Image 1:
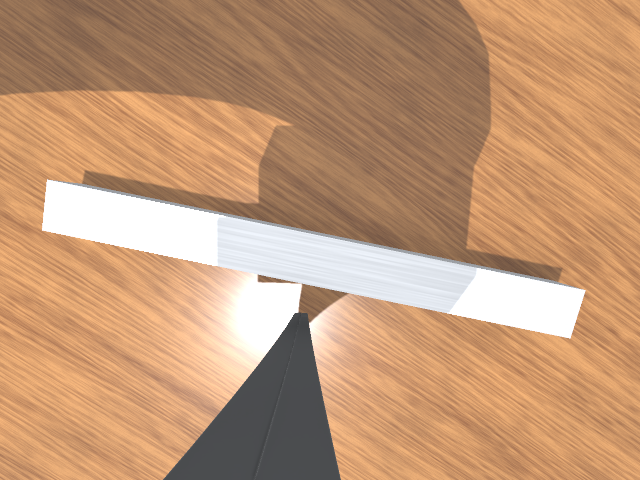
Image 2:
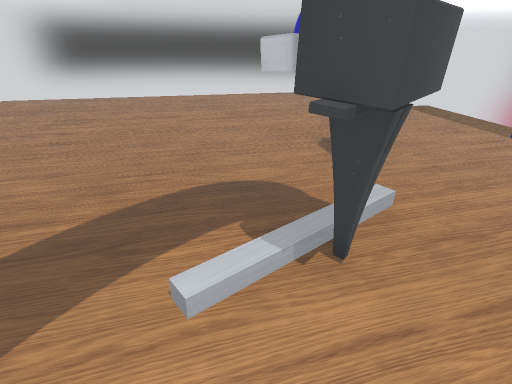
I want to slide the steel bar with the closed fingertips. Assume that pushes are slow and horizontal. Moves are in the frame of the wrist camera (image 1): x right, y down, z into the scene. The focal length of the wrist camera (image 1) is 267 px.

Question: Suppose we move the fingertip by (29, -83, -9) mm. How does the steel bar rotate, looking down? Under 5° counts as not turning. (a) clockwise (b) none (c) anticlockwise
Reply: c

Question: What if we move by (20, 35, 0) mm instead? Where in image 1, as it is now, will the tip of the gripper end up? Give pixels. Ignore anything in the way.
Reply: (339, 389)

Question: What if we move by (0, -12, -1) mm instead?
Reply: (301, 297)

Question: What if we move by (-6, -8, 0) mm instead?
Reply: (289, 306)
